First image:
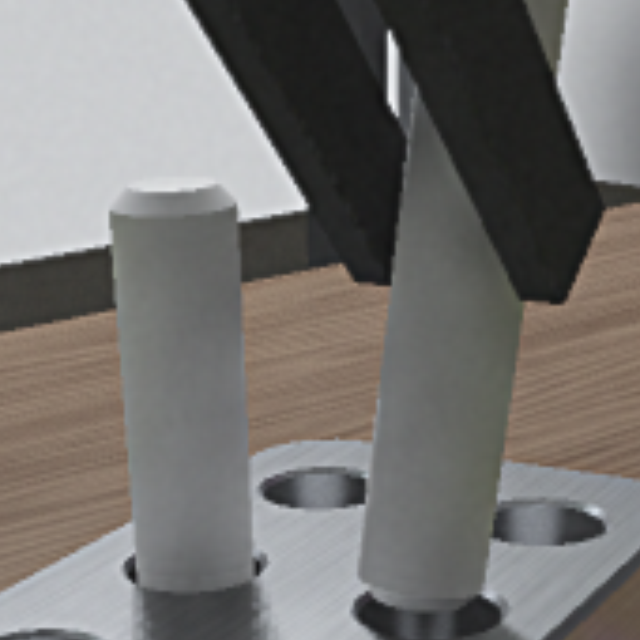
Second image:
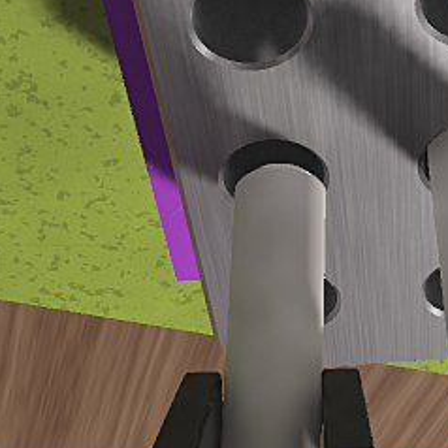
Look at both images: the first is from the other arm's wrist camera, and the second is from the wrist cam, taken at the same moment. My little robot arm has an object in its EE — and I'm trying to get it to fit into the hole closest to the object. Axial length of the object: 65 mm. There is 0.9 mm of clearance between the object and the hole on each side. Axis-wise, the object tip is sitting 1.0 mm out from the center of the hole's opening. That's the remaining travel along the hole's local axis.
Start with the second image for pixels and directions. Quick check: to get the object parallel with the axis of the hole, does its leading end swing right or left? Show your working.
Leading end at [280, 181]
30 mm back along its center line: [273, 370]
If it were straight, that would be at [282, 349]
The difference has a component of 8.6 px left
At about 7.66 px/mm, that's 8.6 / 7.66 = 1.1 mm
Its back end leans asin(1.1 / 30) = 2° that way, so its leading end points right
So: left
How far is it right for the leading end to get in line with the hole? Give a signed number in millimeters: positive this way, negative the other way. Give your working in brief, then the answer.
Leading end at [280, 181], hole at [273, 180]
Gap along the axis ≈ 1.0 mm
Pushed straight in, it lands at [280, 176]
Its miss has a component of 7.0 px right
Scale that way ≈ 6.95 px/mm
Offset = 7.0 / 6.95 = 1.0 mm
So: -1.0
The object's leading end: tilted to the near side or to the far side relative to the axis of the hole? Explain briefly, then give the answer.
If it were straight, the object would be seen about 46° from end-on
It's seen about 56° from end-on
Its back end leans 56 - 46 = 10° to the far side, so its leading end points to the near side
So: near side
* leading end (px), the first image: [417, 599]
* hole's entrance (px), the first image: [429, 608]
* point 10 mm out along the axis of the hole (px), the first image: [430, 515]
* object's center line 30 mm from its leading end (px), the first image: [457, 299]
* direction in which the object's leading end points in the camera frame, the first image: [-0.10, 0.94, 0.33]
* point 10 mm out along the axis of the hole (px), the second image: [273, 231]
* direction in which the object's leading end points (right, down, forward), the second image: [0.06, -0.90, 0.44]
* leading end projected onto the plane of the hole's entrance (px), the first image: [417, 608]
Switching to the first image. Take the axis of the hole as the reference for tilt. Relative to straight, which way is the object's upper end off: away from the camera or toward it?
Its upper end is off away from the camera.
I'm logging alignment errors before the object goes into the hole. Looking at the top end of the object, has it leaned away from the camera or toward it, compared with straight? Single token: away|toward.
away
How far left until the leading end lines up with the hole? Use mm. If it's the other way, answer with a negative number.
-1.2
